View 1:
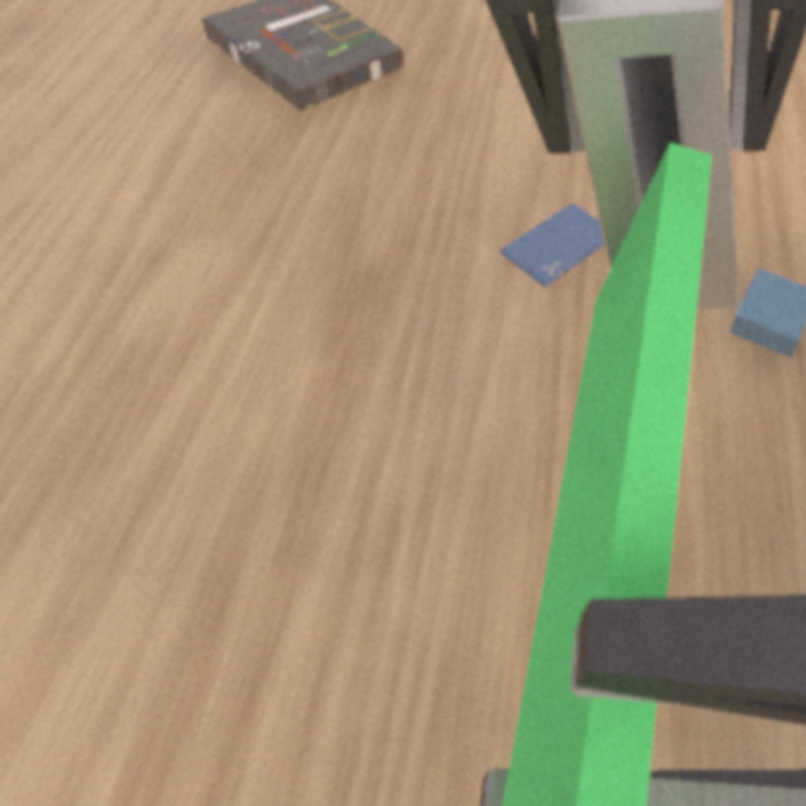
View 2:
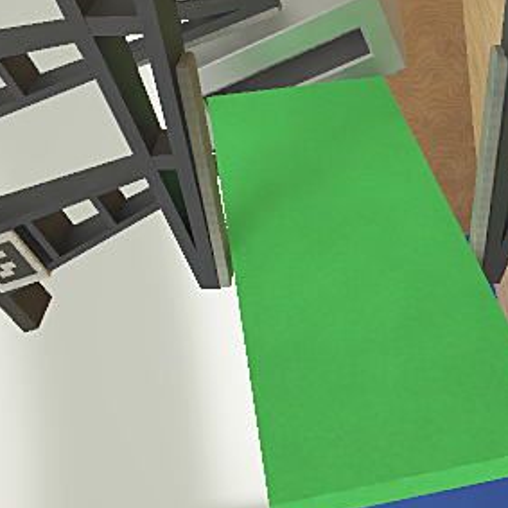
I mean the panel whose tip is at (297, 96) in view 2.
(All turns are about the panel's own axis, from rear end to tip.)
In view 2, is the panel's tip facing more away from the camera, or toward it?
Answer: Away
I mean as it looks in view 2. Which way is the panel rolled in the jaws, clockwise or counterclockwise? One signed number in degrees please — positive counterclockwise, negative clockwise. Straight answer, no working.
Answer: 0
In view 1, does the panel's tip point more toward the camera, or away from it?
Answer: Away
